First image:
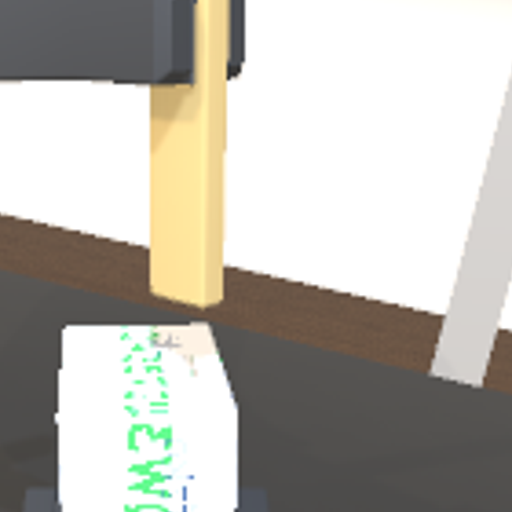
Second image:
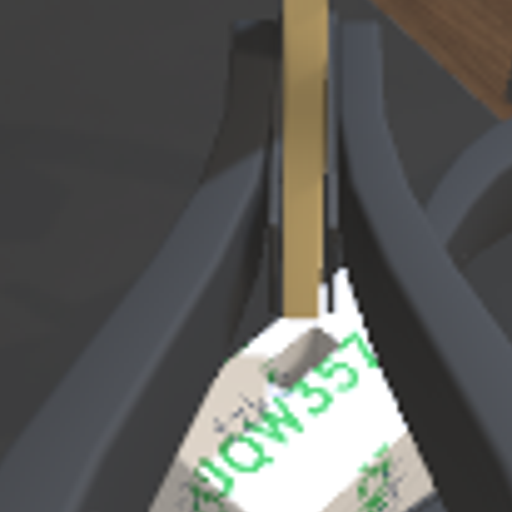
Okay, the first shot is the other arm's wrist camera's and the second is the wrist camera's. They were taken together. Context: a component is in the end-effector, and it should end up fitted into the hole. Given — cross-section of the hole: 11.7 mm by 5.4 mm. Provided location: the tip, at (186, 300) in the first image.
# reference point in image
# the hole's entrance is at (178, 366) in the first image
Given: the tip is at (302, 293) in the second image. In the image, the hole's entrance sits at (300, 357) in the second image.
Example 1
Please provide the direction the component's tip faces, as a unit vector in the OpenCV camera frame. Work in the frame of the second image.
[0.00, 0.80, 0.60]
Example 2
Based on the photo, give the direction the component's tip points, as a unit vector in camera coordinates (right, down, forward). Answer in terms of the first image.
[0.01, 0.91, 0.41]
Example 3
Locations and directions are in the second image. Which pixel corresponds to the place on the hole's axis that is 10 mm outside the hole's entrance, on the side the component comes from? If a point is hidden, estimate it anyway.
(300, 307)
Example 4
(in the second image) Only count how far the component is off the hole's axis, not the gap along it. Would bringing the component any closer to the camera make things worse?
No
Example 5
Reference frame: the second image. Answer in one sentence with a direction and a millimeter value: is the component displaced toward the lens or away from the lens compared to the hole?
It is displaced 2 mm away from the lens.
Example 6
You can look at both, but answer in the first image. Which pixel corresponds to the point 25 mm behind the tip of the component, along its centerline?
(187, 125)
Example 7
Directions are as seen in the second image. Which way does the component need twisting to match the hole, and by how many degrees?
Clockwise, 42.0°
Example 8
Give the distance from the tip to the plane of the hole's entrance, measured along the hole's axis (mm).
11 mm
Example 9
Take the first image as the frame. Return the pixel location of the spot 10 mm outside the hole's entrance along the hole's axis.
(178, 303)
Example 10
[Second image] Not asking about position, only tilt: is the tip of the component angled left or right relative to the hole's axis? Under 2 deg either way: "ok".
ok
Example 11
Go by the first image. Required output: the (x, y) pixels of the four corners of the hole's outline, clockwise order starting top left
(158, 355), (192, 354), (198, 378), (162, 379)
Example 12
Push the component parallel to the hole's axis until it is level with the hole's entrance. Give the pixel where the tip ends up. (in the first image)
(185, 369)
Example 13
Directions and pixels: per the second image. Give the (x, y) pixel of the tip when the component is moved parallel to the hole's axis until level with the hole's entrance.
(301, 347)
